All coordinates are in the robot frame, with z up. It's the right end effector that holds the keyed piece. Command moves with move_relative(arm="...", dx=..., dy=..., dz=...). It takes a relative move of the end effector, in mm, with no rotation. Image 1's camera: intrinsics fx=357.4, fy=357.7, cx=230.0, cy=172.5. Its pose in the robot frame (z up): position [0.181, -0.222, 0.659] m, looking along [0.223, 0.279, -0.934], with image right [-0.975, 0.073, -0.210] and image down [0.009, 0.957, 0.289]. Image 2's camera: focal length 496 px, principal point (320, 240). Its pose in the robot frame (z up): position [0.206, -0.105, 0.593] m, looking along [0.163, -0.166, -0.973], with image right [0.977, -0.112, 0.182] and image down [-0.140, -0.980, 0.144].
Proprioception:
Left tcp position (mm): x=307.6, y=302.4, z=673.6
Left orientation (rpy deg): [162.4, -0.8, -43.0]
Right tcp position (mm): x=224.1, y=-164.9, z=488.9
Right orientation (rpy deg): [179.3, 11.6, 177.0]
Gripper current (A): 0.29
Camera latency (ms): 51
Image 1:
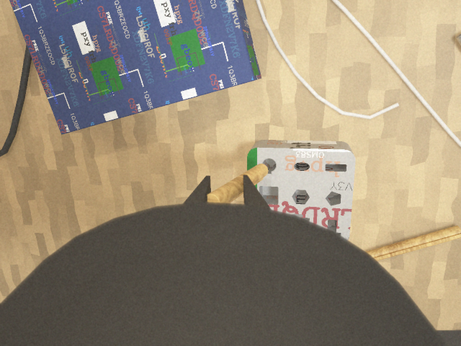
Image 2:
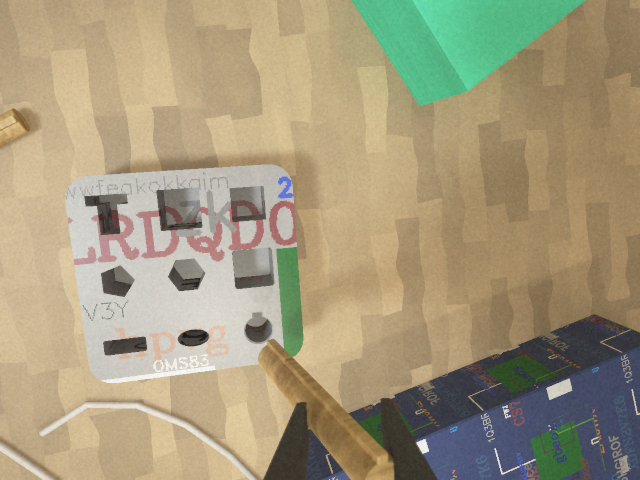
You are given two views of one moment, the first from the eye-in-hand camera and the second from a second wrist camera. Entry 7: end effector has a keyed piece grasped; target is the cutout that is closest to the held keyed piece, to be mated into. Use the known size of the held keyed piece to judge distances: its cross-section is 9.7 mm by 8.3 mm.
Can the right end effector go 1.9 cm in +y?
move_relative(arm="right", dx=0.0, dy=19.0, dz=0.0)
